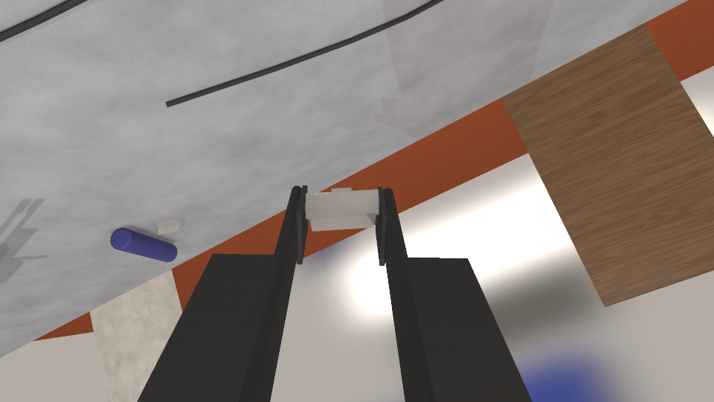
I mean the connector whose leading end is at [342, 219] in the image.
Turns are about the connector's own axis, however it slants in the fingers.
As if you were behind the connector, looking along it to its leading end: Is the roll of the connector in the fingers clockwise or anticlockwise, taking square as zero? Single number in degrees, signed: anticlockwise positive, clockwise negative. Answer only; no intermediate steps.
5
